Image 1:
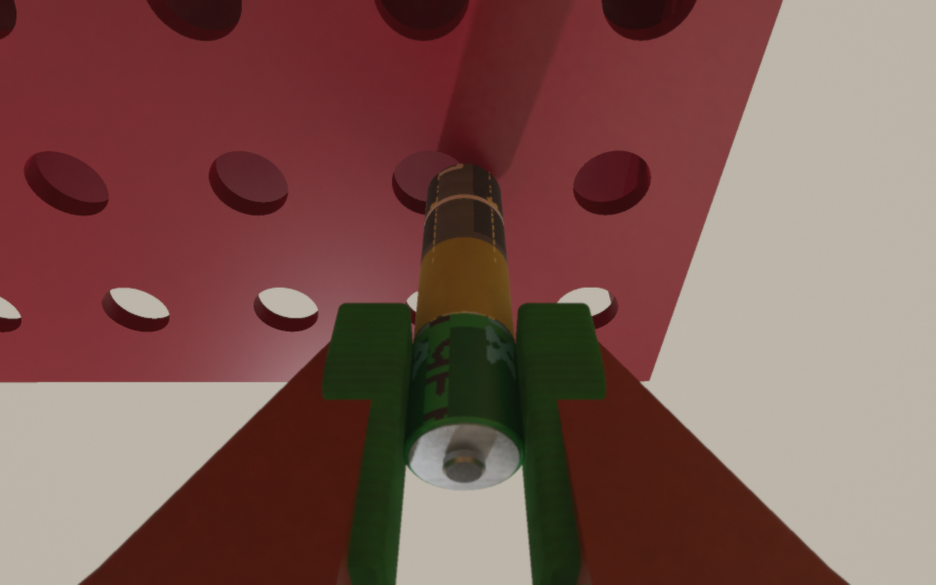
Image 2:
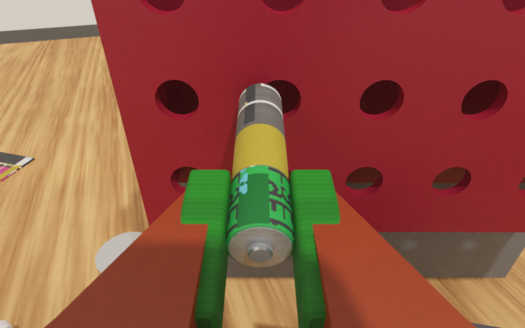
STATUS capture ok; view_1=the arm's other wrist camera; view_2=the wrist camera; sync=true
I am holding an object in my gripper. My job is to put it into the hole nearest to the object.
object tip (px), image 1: (464, 195)
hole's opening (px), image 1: (430, 184)
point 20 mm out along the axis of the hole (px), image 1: (424, 279)
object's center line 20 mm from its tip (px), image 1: (464, 283)
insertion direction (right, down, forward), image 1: [0.00, -0.70, 0.72]
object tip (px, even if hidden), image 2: (260, 102)
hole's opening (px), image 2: (279, 100)
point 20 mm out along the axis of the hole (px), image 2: (283, 140)
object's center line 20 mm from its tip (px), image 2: (260, 150)
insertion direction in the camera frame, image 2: [0.00, -0.56, 0.83]
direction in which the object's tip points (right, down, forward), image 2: [0.00, -0.63, 0.77]
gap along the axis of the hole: 2 mm
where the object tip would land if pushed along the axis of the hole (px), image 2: (260, 98)
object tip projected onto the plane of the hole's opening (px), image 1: (464, 187)

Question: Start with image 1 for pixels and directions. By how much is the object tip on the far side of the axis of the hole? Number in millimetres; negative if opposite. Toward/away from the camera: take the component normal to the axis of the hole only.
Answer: 0

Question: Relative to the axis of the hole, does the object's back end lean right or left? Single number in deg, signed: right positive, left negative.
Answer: 0

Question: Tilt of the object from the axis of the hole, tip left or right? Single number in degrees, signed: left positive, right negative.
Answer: 0

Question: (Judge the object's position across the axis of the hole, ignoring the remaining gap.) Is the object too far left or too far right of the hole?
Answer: right

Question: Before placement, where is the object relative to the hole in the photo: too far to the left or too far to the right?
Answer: It's too far to the right.

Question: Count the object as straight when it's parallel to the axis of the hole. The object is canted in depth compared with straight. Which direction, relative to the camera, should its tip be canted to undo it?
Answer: Toward the camera

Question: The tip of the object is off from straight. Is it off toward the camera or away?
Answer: away
